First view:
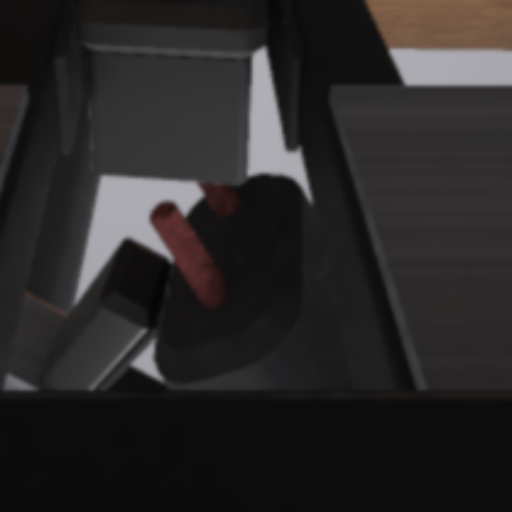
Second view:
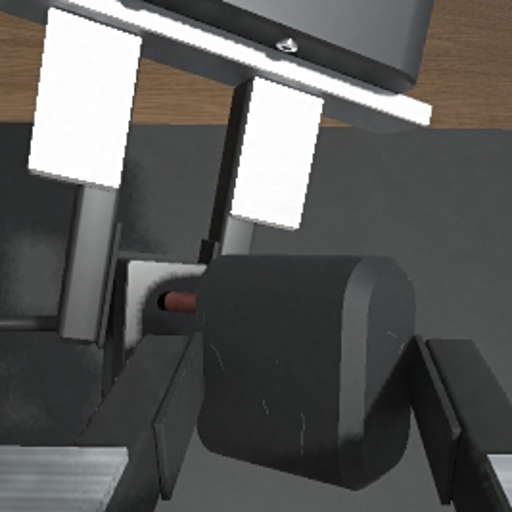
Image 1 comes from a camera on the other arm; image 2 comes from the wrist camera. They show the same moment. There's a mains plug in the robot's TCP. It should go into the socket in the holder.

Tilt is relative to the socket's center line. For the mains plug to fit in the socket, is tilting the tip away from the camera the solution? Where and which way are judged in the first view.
No
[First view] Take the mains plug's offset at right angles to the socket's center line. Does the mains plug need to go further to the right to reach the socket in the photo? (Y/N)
Y
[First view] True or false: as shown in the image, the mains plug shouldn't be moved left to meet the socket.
True
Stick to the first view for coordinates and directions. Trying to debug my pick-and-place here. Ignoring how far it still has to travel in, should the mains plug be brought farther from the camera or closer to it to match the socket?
Farther
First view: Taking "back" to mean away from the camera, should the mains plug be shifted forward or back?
back
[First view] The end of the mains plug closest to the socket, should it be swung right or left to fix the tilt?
It should be swung right.
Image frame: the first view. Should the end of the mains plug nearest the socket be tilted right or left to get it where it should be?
right
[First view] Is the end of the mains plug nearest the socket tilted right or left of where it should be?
left
